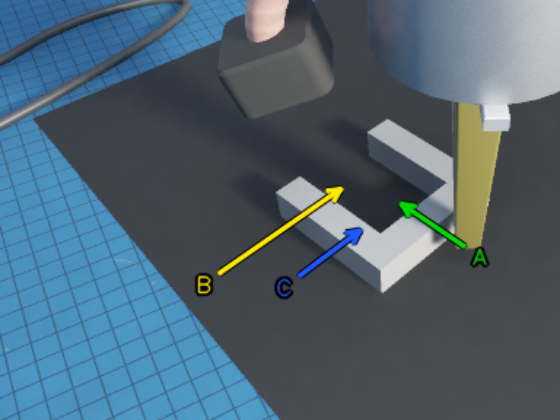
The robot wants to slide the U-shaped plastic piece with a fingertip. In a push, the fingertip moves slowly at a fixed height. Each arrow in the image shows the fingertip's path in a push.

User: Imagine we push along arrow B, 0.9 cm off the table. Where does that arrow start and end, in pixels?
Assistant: From (219, 272) to (340, 189)

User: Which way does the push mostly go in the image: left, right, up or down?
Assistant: right

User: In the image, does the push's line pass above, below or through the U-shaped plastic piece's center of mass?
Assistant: Above it

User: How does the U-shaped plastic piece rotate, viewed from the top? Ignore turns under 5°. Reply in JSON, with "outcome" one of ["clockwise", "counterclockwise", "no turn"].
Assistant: {"outcome": "clockwise"}
